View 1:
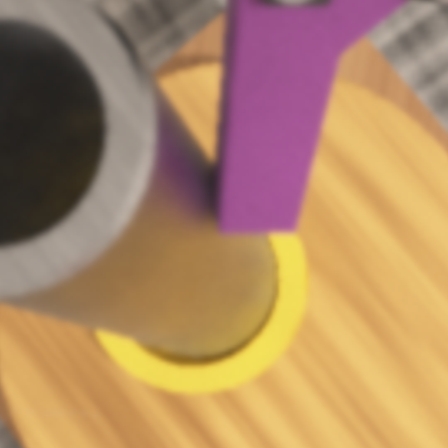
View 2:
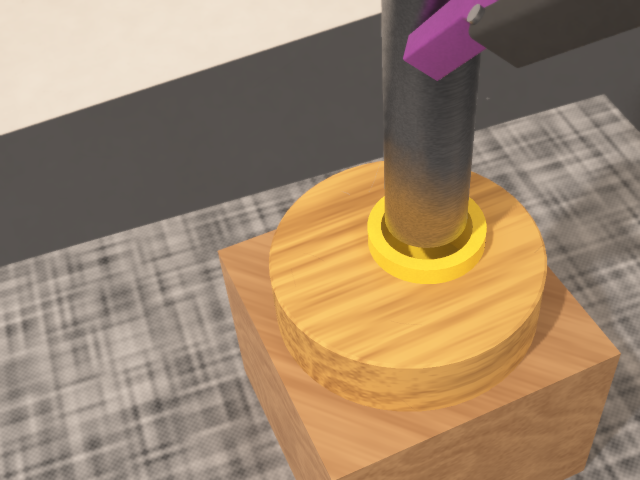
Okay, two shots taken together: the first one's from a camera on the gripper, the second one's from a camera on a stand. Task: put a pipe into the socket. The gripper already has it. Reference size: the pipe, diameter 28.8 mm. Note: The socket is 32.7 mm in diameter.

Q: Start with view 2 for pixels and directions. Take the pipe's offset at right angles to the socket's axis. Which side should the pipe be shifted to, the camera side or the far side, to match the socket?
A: The far side, 1.9 mm.
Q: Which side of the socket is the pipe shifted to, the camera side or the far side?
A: The camera side, 1.9 mm.
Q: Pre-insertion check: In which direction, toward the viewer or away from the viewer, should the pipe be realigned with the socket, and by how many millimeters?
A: Away from the viewer, 1.9 mm
